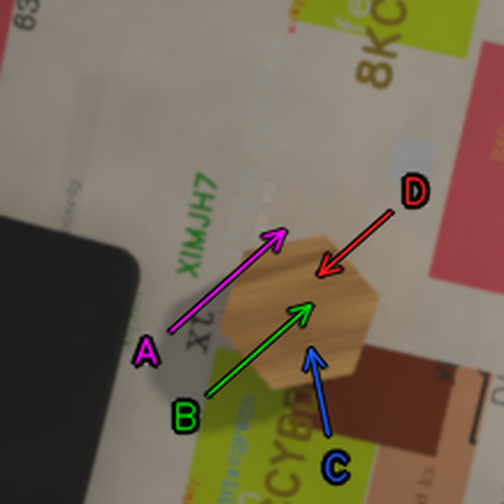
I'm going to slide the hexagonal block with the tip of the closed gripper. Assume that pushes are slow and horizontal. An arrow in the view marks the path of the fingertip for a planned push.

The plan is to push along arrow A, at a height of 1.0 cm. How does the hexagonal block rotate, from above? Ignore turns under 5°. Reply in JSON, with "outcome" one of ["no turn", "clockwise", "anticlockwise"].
{"outcome": "clockwise"}
